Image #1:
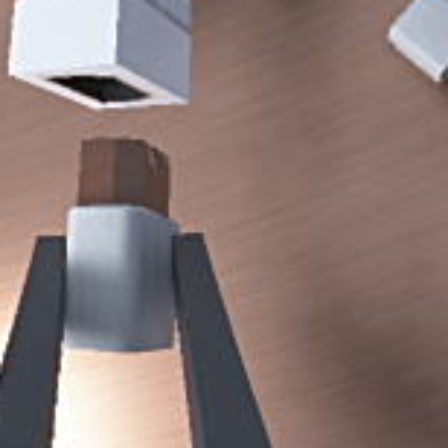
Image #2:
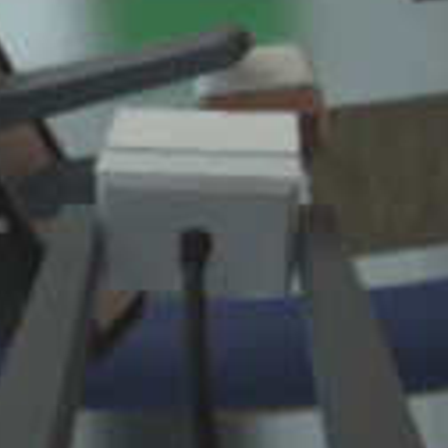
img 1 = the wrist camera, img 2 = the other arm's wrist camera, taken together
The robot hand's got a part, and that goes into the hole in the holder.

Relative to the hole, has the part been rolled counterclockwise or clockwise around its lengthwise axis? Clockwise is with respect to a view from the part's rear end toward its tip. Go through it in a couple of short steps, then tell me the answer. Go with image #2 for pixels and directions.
Across its tip, its midline runs from (212, 151) to (320, 142)
Matched to the hole, that would run from (212, 147) to (320, 146)
So it's rolled about 5° clockwise
=> Clockwise
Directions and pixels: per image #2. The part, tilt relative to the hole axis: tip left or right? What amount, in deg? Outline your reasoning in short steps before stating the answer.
Tip at (266, 147)
30 mm back along its center line: (255, 90)
If it were straight, that would be at (266, 85)
The difference has a component of 10.5 px left
At about 4.44 px/mm, that's 10.5 / 4.44 = 2.4 mm
Its rear end leans asin(2.4 / 30) = 5° that way, so its tip points right
=> 5° right
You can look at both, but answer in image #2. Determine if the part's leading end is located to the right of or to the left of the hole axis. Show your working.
Tip at (266, 147), hole at (206, 167)
Gap along the axis ≈ 10.2 mm
Pushed straight in, it lands at (266, 173)
Its miss has a component of 60.0 px right
Scale that way ≈ 5.58 px/mm
Offset = 60.0 / 5.58 = 10.8 mm
=> Right
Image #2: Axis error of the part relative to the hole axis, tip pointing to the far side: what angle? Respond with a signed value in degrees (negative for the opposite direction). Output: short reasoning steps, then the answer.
Tip at (266, 147)
30 mm back along its center line: (255, 90)
If it were straight, that would be at (266, 85)
The difference has a component of 5.8 px to the far side
At about 4.11 px/mm, that's 5.8 / 4.11 = 1.4 mm
Its rear end leans asin(1.4 / 30) = 3° that way, so its tip points to the near side
=> -3
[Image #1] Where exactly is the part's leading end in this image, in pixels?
(130, 150)
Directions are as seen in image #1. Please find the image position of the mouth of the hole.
(103, 89)
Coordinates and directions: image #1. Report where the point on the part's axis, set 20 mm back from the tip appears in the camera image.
(126, 249)
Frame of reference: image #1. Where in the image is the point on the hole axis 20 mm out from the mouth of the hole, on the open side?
(97, 193)
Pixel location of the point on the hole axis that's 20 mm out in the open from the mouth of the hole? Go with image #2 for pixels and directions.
(213, 119)
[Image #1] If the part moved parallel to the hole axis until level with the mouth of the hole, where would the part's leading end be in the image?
(133, 100)
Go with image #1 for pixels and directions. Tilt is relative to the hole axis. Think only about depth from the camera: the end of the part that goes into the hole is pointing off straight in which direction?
Away from the camera
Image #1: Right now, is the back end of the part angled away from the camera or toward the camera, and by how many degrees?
Toward the camera, 5 degrees
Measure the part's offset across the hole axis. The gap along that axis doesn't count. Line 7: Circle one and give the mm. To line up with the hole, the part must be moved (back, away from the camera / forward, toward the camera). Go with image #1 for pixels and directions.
Forward, toward the camera, 9.0 mm
